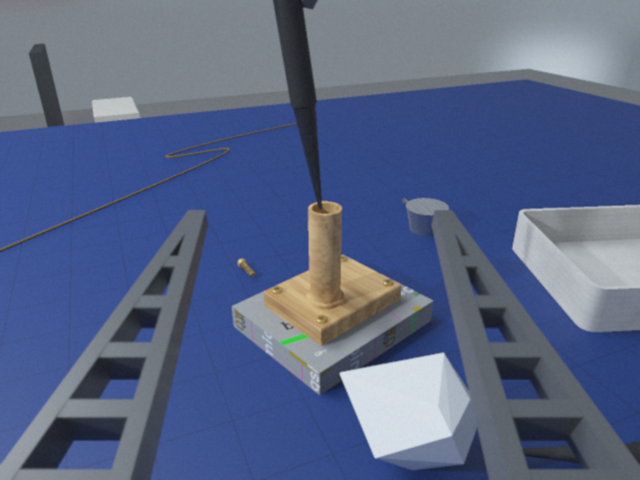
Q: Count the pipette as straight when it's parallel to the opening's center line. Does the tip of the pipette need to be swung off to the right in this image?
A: No.

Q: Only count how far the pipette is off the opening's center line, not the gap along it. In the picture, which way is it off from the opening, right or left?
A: left

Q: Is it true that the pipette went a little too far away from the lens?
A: No

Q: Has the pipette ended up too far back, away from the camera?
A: No
